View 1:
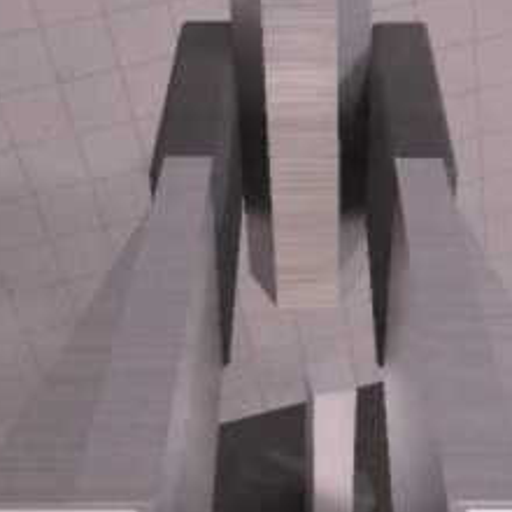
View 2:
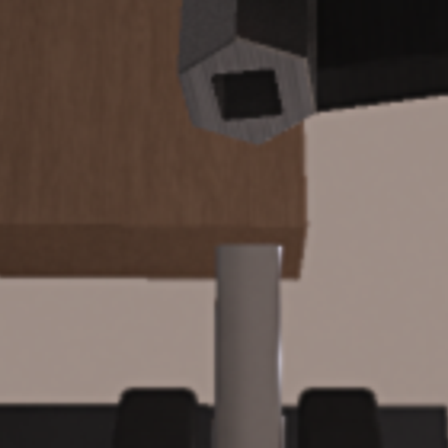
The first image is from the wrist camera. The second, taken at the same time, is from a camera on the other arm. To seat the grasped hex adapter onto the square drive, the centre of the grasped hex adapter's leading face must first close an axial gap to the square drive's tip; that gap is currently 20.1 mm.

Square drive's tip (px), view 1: (330, 376)
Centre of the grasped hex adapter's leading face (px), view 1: (308, 273)
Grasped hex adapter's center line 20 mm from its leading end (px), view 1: (304, 151)
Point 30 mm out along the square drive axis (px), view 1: (332, 211)
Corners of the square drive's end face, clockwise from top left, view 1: (305, 363), (347, 358), (356, 390), (312, 396)
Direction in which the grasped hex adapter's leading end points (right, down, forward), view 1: [0.01, 0.80, 0.60]
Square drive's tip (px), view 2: (248, 266)
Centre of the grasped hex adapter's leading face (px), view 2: (247, 95)
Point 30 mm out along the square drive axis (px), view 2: (248, 51)
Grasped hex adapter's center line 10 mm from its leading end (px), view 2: (250, 25)
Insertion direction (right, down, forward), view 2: [0.00, 0.89, -0.46]
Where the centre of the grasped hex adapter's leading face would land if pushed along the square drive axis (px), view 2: (247, 245)
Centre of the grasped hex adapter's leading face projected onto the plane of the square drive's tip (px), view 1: (308, 379)
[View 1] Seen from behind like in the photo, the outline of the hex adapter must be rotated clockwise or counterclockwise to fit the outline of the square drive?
counterclockwise
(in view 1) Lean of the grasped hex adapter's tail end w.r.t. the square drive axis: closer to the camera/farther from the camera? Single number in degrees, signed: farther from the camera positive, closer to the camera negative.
-2
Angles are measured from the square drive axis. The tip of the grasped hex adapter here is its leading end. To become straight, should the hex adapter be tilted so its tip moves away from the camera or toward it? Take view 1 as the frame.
It should be tilted so its tip moves toward the camera.
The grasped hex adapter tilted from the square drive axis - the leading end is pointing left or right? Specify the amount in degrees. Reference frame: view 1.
1 deg right
